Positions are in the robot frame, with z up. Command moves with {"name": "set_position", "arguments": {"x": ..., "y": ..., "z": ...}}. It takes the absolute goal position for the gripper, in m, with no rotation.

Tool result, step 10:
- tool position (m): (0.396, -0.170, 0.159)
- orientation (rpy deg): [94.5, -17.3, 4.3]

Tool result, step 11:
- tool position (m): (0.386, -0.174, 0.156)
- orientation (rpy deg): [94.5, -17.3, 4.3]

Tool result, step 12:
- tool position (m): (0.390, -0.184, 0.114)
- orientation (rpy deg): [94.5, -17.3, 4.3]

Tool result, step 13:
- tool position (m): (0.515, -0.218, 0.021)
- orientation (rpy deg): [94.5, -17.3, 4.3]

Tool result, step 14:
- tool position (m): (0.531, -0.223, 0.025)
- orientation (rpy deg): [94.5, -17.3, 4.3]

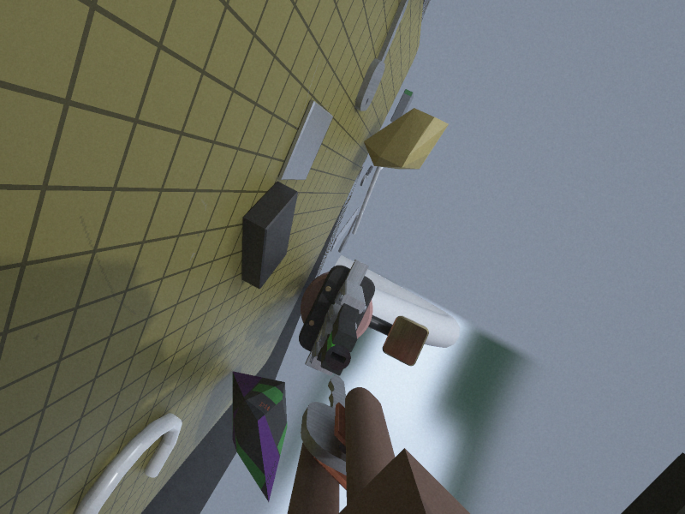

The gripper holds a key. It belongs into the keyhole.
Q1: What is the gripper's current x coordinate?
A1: 0.531

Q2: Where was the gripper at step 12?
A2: (0.390, -0.184, 0.114)

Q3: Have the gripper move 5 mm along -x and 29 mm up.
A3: {"name": "set_position", "arguments": {"x": 0.526, "y": -0.223, "z": 0.054}}
